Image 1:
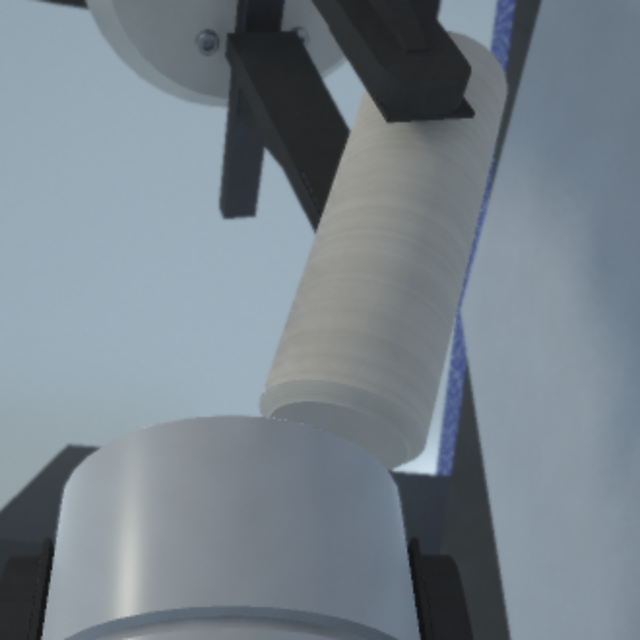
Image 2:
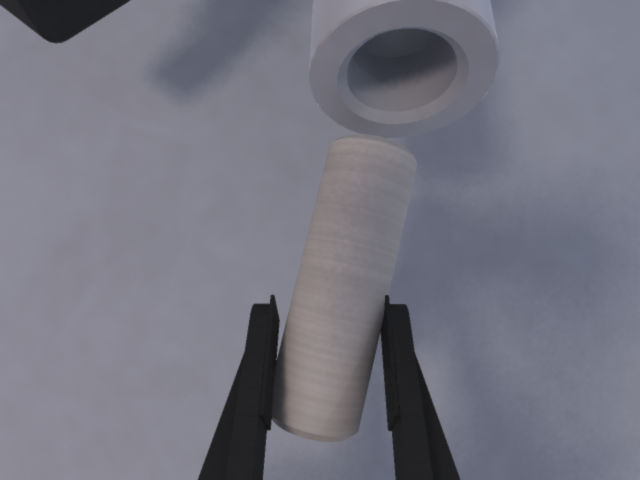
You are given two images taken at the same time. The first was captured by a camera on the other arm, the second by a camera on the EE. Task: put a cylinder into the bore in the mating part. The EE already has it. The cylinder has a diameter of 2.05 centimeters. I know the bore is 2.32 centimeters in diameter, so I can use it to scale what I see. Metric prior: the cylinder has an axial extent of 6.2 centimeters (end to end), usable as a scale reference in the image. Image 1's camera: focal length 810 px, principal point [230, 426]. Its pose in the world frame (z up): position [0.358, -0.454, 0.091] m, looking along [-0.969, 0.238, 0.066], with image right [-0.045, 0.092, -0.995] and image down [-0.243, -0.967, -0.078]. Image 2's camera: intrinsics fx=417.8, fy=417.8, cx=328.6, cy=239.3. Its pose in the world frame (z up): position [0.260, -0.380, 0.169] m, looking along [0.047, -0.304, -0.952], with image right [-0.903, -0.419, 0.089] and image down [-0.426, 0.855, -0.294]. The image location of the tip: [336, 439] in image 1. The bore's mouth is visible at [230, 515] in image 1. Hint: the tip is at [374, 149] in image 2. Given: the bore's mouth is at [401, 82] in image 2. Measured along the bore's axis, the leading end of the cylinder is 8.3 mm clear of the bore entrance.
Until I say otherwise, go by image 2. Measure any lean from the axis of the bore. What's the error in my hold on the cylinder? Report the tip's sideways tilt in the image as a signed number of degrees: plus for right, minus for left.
15°
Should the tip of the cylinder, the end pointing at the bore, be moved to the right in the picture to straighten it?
No
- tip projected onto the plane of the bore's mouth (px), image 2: [373, 120]
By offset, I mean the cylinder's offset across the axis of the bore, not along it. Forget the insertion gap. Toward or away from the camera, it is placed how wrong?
Too far away from the camera
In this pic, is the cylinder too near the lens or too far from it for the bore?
Too far
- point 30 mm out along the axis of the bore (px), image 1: [230, 328]
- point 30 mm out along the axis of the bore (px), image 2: [409, 209]
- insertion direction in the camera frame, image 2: [0.02, -0.92, 0.39]
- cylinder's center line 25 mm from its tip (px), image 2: [349, 255]
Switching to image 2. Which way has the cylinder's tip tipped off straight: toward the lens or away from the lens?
Toward the lens, by 15°.
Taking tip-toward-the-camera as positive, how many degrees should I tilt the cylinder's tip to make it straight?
-15 degrees
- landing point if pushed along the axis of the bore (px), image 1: [342, 498]
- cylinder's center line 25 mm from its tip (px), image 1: [383, 276]
